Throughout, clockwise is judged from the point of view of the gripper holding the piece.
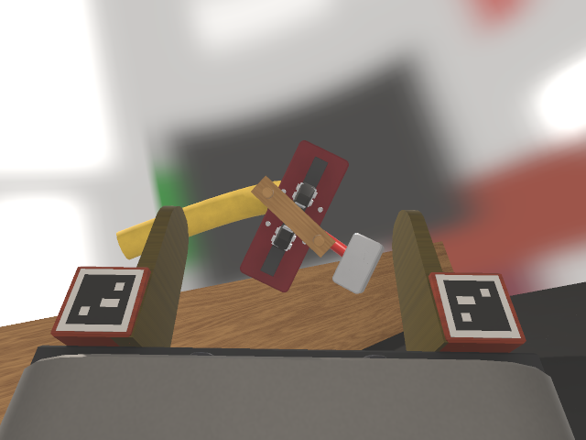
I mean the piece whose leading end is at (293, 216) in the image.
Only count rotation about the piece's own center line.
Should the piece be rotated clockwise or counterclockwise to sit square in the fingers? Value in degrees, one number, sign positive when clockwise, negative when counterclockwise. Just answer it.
17.5
